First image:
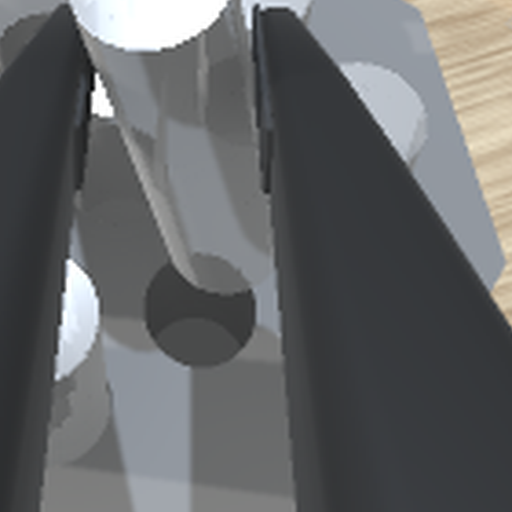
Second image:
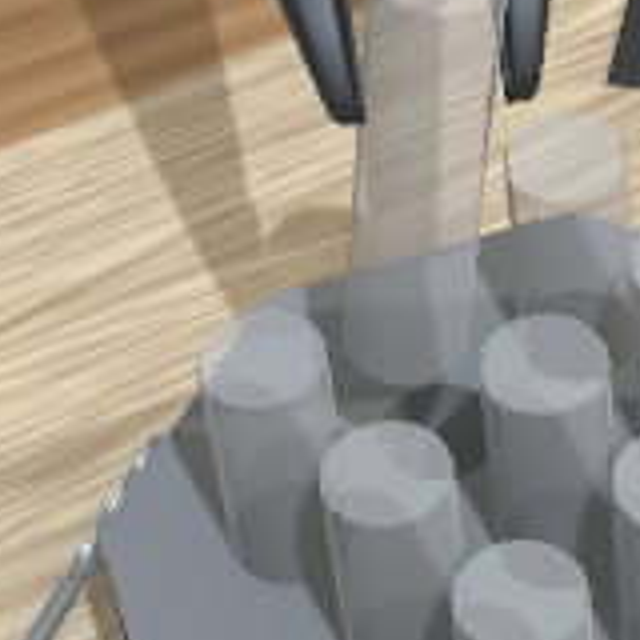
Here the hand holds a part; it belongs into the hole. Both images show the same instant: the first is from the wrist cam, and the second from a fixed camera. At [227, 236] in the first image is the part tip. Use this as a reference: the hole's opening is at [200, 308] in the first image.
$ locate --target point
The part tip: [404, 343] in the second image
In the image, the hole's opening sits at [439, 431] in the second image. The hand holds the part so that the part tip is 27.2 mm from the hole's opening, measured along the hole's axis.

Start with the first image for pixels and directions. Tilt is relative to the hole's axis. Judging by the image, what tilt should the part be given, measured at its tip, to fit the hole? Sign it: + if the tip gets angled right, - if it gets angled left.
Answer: -9°

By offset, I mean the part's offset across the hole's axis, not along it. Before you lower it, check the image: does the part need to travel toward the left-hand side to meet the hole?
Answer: Yes

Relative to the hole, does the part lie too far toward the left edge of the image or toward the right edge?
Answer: It lies too far toward the right edge.

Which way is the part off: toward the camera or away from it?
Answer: Away from the camera, 3 mm.

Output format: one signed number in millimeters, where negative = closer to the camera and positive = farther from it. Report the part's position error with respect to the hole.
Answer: 3

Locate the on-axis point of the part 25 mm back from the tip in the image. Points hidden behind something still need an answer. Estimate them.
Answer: [208, 173]

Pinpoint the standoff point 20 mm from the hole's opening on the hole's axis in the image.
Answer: [202, 268]

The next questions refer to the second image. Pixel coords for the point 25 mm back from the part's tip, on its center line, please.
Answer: [414, 235]

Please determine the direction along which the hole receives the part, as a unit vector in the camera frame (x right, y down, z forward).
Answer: [0.00, 0.69, 0.73]

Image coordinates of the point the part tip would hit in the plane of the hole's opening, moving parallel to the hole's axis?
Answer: [418, 448]

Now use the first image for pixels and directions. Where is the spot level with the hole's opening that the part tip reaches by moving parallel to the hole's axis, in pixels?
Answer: [221, 293]
